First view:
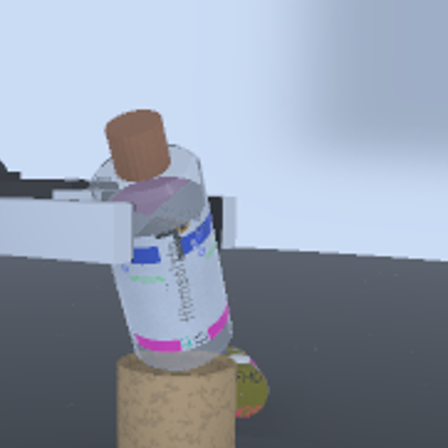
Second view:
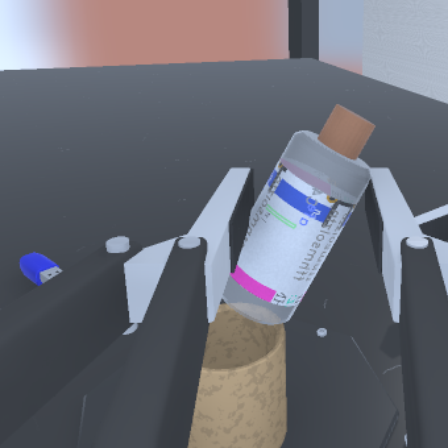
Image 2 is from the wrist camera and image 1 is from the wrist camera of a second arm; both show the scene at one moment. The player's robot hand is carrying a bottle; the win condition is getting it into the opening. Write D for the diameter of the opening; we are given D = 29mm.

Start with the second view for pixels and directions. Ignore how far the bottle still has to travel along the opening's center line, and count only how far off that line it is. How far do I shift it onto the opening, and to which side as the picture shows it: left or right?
7 mm to the left

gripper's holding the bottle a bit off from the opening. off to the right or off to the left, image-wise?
to the right

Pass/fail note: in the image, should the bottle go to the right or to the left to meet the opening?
To the left

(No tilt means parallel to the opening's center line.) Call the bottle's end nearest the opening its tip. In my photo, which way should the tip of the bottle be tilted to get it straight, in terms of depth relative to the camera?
Away from the camera

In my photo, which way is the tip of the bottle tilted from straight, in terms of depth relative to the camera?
Toward the camera

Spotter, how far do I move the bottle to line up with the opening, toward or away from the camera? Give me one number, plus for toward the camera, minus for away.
+5 mm

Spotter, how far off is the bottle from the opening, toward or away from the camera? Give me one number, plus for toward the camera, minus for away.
-5 mm

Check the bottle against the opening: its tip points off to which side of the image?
Left

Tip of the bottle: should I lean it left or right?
Right.

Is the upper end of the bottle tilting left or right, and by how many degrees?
Right, 30.0 degrees
